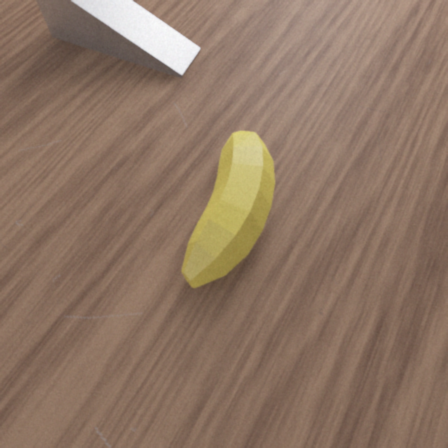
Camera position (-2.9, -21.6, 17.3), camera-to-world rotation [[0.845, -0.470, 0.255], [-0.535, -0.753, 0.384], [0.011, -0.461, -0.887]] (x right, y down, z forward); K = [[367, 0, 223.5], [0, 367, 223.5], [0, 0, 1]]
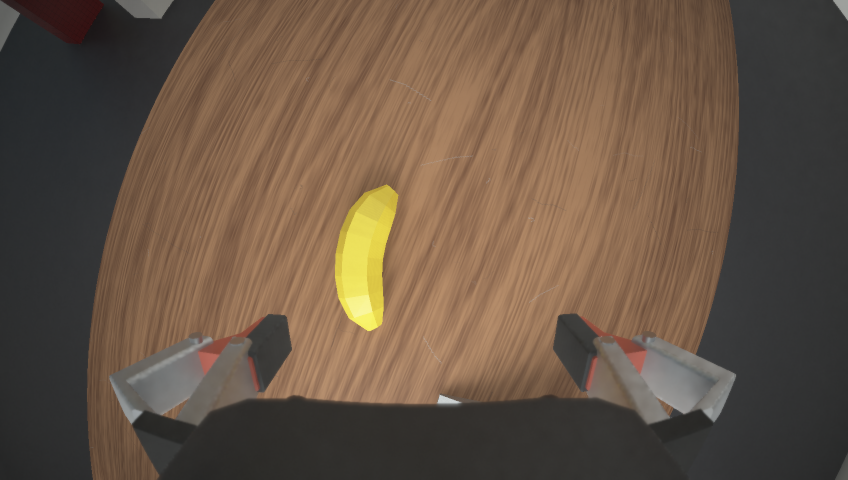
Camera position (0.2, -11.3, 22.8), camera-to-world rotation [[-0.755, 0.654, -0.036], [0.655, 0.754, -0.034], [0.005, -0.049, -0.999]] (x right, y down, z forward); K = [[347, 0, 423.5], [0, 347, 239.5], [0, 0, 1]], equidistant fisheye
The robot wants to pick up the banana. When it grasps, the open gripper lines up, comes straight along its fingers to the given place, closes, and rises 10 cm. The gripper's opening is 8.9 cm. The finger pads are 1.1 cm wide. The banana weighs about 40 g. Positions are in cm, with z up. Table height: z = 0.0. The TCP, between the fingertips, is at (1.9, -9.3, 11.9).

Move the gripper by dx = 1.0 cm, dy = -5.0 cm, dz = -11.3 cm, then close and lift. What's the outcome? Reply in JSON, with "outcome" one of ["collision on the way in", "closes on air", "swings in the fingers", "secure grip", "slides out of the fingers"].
{"outcome": "secure grip"}

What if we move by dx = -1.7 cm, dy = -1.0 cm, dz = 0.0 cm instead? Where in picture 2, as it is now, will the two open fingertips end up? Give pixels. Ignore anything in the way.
(306, 276) and (573, 275)

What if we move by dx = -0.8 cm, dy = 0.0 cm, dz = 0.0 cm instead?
(306, 318) and (572, 315)

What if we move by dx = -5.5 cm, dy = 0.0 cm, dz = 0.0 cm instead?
(412, 225) and (652, 227)

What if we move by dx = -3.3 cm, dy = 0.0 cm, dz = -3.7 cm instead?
(375, 267) and (576, 265)
